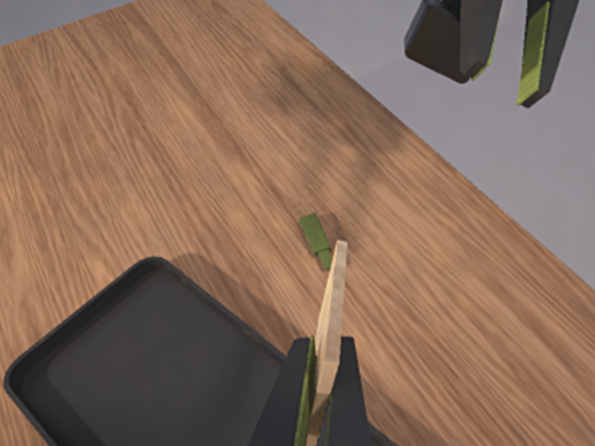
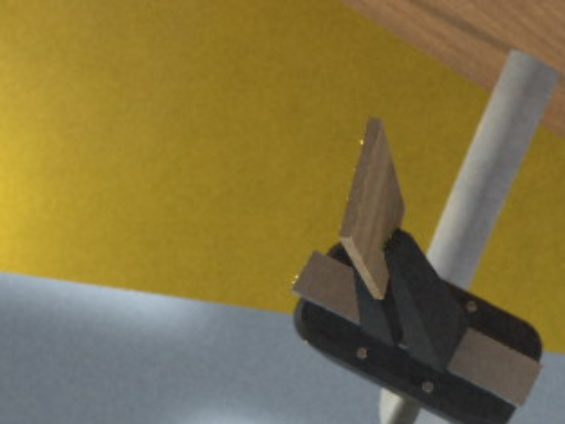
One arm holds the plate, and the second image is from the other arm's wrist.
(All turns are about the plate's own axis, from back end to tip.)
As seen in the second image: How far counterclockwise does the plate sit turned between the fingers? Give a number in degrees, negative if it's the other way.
16
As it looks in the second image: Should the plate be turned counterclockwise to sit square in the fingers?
no
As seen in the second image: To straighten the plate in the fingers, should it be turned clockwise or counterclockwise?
clockwise
